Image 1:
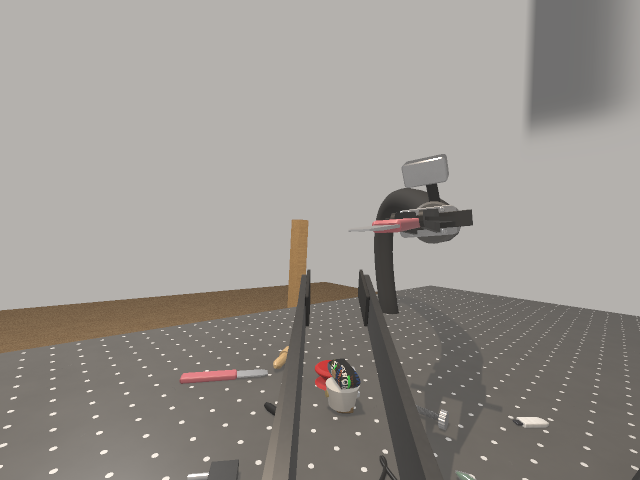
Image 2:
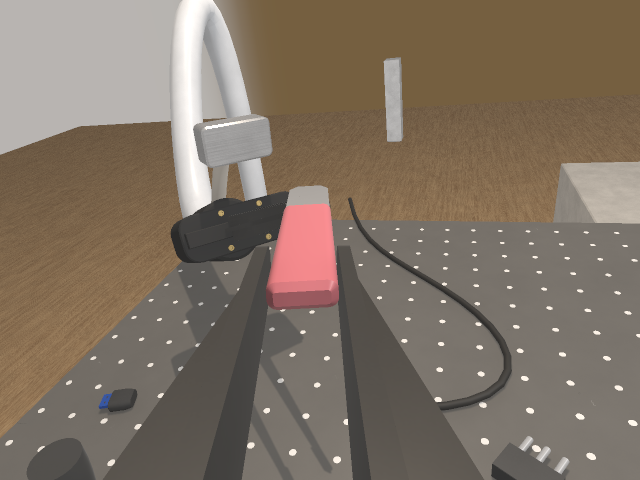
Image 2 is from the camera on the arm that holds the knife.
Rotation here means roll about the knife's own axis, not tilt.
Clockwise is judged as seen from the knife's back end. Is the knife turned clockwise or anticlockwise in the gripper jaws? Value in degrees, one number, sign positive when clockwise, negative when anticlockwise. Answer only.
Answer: -3.0
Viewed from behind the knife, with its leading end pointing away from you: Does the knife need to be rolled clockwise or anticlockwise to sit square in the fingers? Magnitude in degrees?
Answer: Clockwise, 3.0°
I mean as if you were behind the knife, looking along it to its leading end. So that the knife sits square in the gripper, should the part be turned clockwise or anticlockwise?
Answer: Clockwise
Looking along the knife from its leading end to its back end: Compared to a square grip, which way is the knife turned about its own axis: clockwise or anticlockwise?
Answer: Clockwise
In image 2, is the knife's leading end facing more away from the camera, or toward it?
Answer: Away
